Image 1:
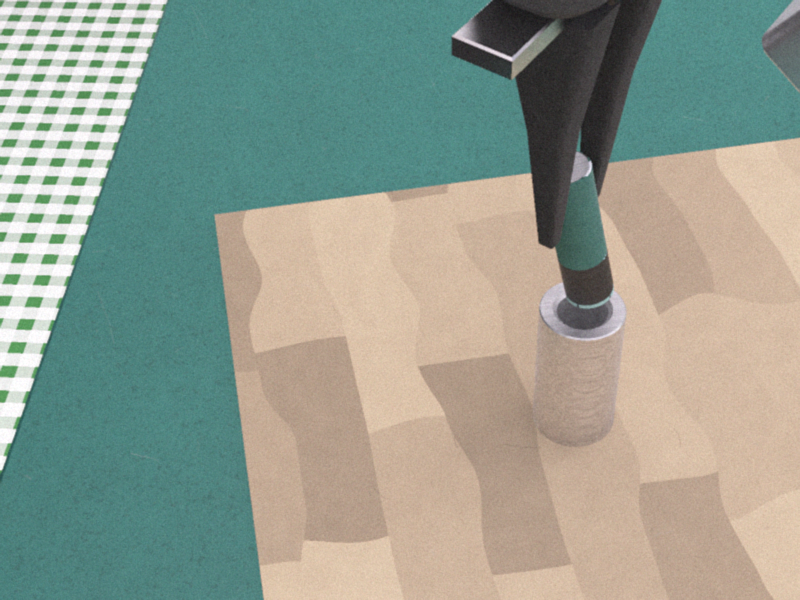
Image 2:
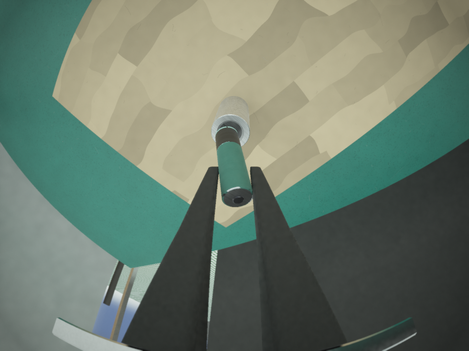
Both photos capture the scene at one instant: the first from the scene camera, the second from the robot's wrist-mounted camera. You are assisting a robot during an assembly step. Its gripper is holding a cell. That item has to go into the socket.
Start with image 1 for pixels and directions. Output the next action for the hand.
Tilt the cell's rear end 11° to the right and 6° further from the camera, pivoting on its tip. Move the cell 2 mm to the left and 1 mm nearer to the camera. Then push it straight in.
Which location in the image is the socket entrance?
(582, 308)
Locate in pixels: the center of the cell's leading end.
(589, 290)
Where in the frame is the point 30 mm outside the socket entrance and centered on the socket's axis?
(589, 231)
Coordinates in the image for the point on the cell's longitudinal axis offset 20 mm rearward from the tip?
(580, 244)
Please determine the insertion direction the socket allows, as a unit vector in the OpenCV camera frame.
[0.02, 0.72, 0.69]
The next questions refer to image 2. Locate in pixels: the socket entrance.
(230, 132)
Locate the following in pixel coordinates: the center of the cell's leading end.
(226, 135)
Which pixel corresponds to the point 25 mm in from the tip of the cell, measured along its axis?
(231, 161)
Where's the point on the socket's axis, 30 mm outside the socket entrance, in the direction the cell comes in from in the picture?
(226, 157)
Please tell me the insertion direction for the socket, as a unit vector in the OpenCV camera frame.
[0.05, -0.60, 0.80]
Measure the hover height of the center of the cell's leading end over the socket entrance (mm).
6
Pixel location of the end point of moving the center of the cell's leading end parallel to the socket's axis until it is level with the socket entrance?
(227, 131)
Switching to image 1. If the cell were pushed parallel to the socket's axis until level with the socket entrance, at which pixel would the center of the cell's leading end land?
(588, 305)
